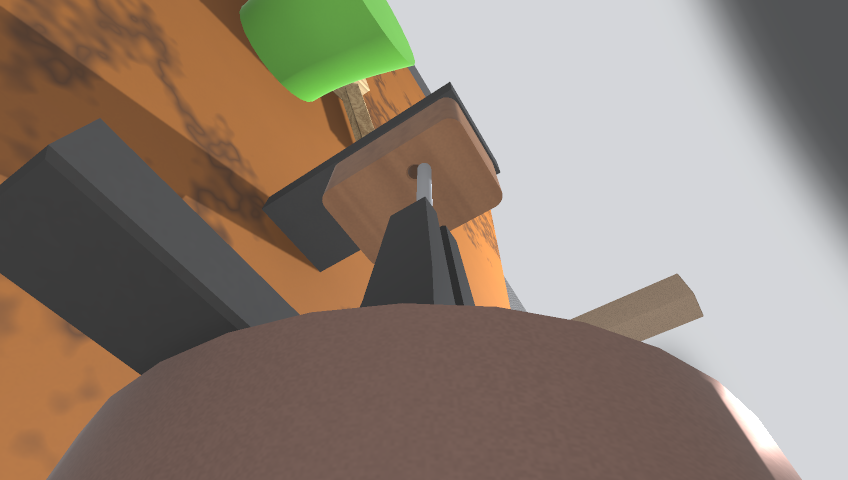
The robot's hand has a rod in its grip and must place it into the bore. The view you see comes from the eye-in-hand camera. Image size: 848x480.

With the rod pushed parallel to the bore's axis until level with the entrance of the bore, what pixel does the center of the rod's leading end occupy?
[424, 167]

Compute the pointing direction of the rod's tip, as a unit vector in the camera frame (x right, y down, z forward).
[0.00, -0.53, 0.85]

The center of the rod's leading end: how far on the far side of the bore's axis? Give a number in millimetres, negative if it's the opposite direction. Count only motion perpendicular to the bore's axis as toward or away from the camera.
-1.8

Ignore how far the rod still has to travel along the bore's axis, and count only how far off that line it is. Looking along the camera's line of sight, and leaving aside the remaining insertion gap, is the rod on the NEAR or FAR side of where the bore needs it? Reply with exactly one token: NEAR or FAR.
NEAR

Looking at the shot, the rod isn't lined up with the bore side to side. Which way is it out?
Right

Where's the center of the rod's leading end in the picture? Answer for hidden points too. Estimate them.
[424, 168]

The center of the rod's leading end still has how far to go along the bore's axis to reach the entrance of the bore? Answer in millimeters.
1.0 mm

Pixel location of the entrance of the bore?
[415, 172]

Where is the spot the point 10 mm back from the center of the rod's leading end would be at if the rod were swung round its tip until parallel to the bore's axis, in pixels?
[424, 183]

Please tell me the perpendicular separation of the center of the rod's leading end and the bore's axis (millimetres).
3.1
